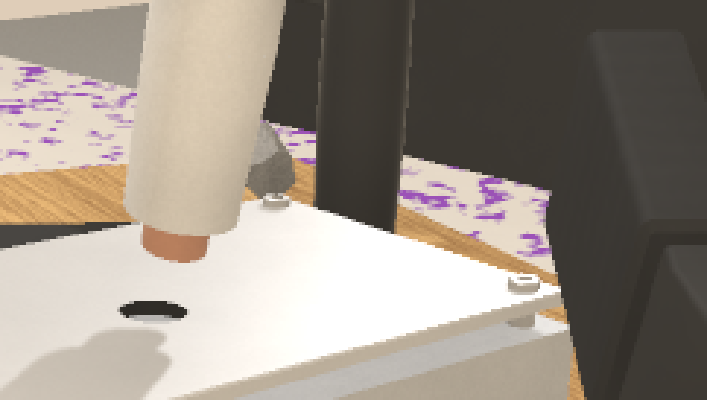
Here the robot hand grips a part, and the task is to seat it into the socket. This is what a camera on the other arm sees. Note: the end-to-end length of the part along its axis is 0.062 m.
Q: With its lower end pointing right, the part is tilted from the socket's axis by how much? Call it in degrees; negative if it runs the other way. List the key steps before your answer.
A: Lower end at [173, 248]
30 mm back along its center line: [203, 83]
If it were straight, that would be at [180, 74]
The difference has a component of 22.9 px right
At about 6.08 px/mm, that's 22.9 / 6.08 = 3.8 mm
Its rear end leans asin(3.8 / 30) = 7° that way, so its lower end points left
Answer: -7

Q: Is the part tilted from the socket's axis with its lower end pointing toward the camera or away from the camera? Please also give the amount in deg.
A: away, 7°

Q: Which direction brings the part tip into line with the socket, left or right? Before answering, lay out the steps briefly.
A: Lower end at [173, 248], socket at [153, 311]
Gap along the axis ≈ 10.3 mm
Pushed straight in, it lands at [171, 305]
Its miss has a component of 18.0 px right
Scale that way ≈ 5.86 px/mm
Offset = 18.0 / 5.86 = 3.1 mm
Answer: left

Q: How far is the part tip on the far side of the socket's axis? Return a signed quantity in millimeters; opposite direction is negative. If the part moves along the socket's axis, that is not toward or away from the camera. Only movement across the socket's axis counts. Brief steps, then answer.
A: Lower end at [173, 248], socket at [153, 311]
Gap along the axis ≈ 10.3 mm
Pushed straight in, it lands at [171, 305]
Its miss has a component of 6.7 px away from the camera
Scale that way ≈ 1.9 px/mm
Offset = 6.7 / 1.9 = 3.5 mm
Answer: 3.5
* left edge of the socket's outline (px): [118, 309]
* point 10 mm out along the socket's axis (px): [155, 255]
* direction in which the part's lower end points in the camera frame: [-0.15, 0.91, 0.39]
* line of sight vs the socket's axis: 71°
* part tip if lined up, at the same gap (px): [155, 253]
